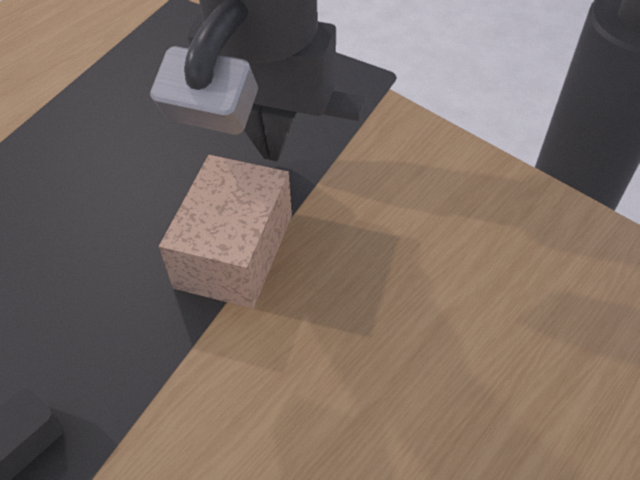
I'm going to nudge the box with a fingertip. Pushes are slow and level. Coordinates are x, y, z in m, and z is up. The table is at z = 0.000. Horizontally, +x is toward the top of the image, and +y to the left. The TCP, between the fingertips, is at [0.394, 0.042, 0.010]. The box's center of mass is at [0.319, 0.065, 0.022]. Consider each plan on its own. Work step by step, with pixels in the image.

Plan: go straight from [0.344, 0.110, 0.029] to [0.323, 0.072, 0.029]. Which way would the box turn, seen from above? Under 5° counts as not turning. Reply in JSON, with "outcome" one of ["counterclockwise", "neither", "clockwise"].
Center of mass: [230, 230]
Path: [159, 192] to [217, 217]
The line of the push goes through the center of mass.
That leaves almost no lever to turn it.
Answer: {"outcome": "neither"}

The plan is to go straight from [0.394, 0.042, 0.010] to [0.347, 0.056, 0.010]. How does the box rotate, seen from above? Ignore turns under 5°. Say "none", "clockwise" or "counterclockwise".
Center of mass: [230, 230]
Path: [273, 154] to [248, 206]
The line of the push goes through the center of mass.
That leaves almost no lever to turn it.
Answer: none
